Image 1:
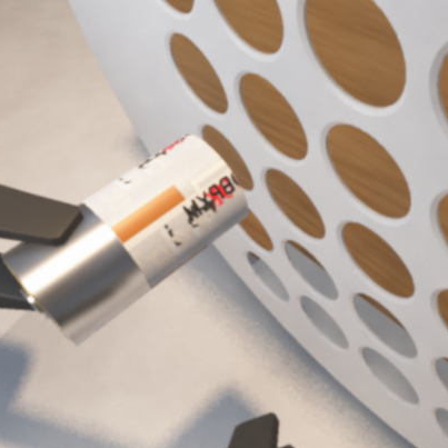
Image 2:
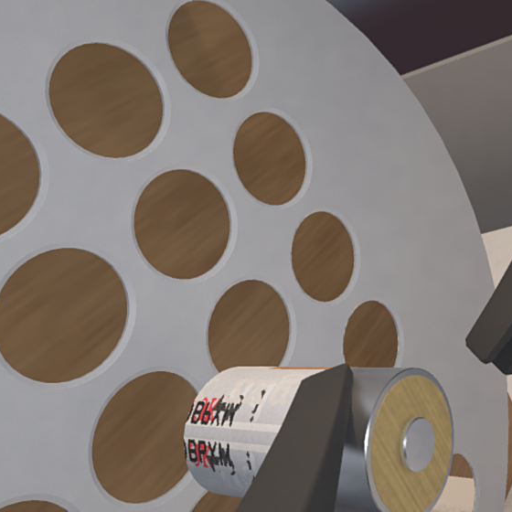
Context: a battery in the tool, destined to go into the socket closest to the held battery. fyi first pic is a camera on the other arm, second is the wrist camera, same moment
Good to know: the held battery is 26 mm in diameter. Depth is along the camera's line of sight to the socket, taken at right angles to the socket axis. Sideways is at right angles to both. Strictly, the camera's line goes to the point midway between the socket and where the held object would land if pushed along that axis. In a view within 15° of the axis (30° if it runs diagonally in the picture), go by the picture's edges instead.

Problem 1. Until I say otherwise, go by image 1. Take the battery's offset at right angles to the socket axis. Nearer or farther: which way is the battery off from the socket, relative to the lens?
Nearer
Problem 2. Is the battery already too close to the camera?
Yes
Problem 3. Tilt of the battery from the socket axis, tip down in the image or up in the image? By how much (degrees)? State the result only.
0 degrees
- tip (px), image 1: [216, 176]
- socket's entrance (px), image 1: [270, 120]
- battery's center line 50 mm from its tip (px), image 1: [38, 302]
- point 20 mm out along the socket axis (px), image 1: [213, 159]
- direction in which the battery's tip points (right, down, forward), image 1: [0.69, -0.57, 0.44]
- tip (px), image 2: [234, 428]
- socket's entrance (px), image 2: [155, 435]
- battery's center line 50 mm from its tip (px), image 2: [414, 443]
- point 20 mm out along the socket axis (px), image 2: [208, 441]
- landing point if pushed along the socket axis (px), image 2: [172, 422]
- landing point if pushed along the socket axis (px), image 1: [282, 129]
